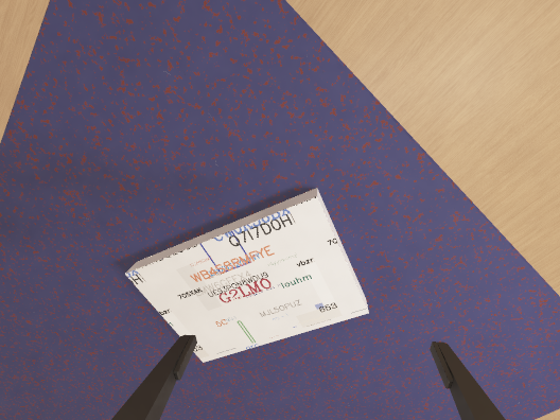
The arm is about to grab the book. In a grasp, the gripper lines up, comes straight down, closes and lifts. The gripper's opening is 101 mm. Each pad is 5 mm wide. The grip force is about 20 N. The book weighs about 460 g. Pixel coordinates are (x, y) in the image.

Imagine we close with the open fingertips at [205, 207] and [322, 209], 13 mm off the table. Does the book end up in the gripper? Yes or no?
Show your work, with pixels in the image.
Way in: a finger hits the book at [323, 211].
Answer: No
